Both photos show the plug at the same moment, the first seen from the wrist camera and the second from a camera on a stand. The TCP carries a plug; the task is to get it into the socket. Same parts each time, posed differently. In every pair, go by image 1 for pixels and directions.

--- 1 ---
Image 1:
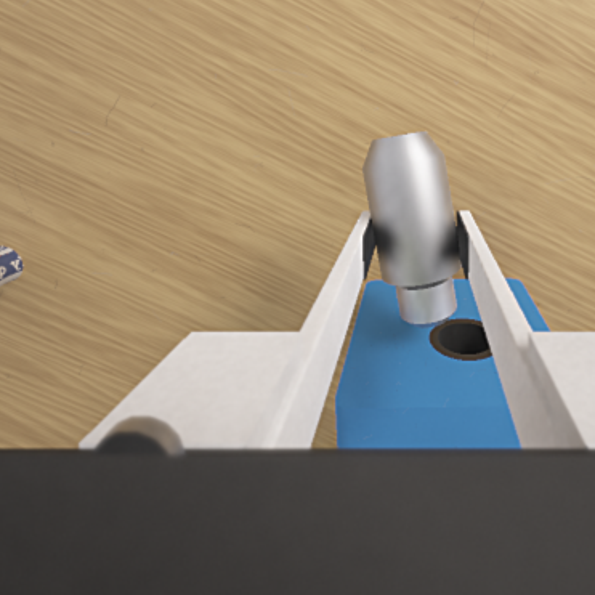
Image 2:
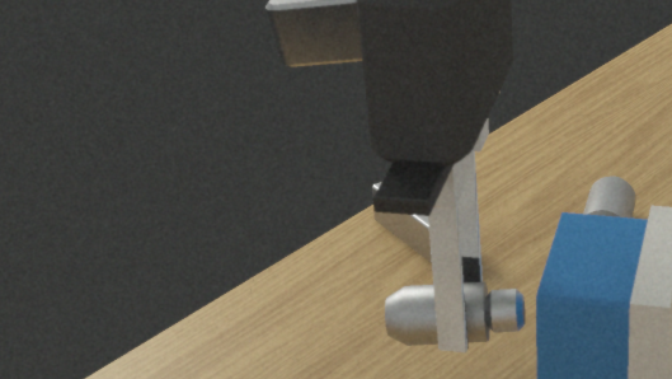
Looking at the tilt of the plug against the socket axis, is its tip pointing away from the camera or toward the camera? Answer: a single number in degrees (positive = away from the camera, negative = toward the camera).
-4

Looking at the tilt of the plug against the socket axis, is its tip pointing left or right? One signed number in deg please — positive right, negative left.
9

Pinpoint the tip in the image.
x=429, y=317

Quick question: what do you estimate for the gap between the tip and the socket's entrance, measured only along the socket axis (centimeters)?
0.89

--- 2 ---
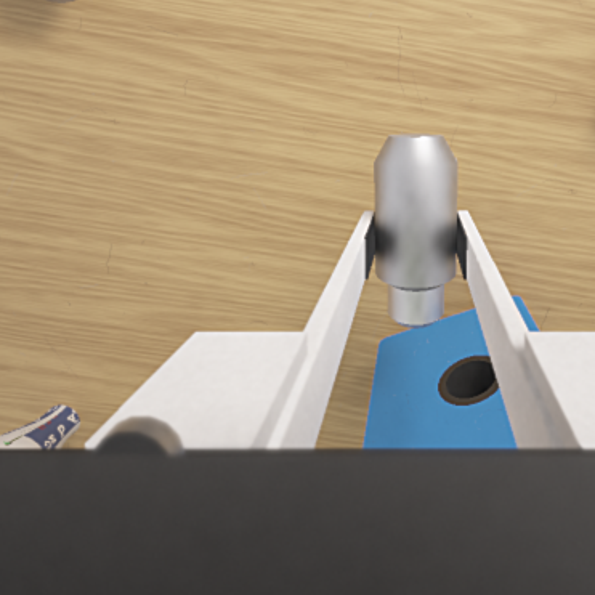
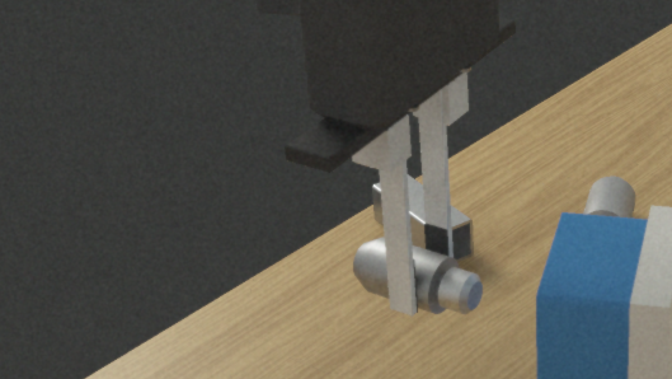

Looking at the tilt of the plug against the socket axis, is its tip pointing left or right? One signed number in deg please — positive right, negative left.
-19

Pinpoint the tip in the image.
x=415, y=318

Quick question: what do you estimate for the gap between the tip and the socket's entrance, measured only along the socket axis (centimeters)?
2.80

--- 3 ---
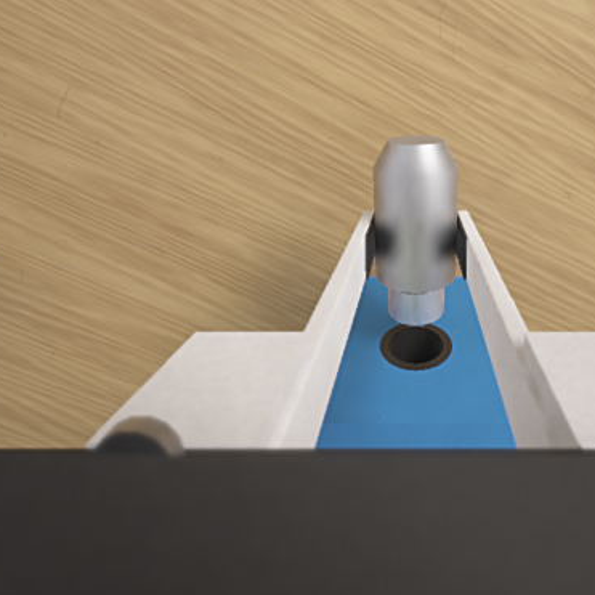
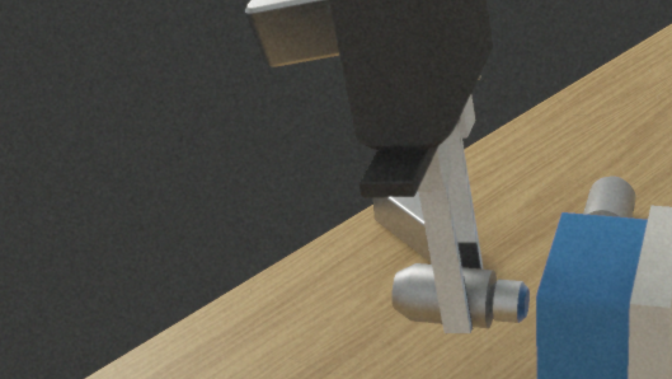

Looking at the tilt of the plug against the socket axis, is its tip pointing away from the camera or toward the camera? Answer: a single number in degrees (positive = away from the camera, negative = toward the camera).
0

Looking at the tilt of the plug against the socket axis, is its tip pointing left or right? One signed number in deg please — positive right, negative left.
0

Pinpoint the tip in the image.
x=415, y=315

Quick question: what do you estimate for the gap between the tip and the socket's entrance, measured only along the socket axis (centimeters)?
0.97
